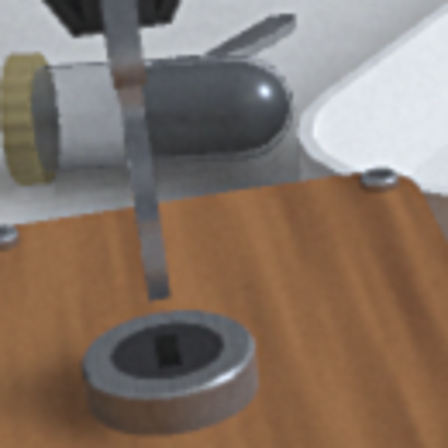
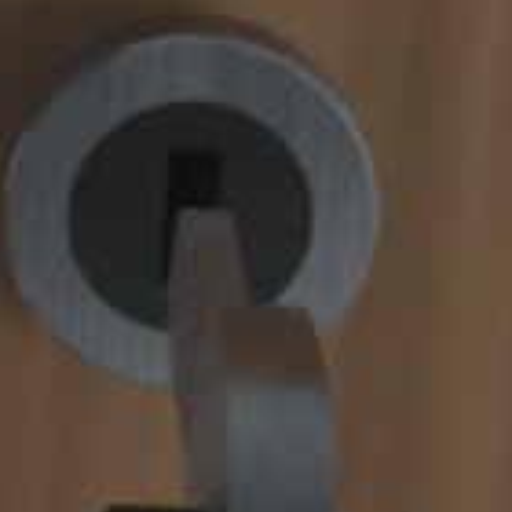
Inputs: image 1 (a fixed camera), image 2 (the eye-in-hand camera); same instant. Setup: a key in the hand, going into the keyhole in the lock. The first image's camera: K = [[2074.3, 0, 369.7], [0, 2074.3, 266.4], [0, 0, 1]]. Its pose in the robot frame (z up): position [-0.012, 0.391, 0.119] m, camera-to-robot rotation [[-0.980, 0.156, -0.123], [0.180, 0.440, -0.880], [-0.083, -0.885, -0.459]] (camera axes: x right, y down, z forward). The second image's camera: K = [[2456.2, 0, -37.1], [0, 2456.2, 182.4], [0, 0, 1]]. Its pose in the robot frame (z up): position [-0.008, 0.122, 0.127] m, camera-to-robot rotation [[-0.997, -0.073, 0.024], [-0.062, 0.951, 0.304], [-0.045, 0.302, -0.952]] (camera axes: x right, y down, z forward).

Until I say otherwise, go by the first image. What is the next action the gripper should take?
It's lined up and straight, so slide it straight in.
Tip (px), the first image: (159, 295)
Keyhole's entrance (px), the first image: (167, 350)
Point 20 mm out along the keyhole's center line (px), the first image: (146, 205)
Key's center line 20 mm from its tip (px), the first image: (137, 144)
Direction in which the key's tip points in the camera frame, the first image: [0.08, 0.89, 0.45]
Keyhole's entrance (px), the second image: (189, 219)
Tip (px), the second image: (195, 263)
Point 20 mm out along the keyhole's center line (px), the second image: (207, 348)
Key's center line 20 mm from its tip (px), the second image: (216, 404)
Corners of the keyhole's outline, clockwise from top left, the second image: (170, 148), (222, 152), (208, 288), (158, 285)
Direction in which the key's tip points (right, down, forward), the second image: [0.04, -0.29, 0.96]
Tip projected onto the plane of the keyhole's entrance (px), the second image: (189, 218)
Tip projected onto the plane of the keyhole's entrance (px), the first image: (167, 350)
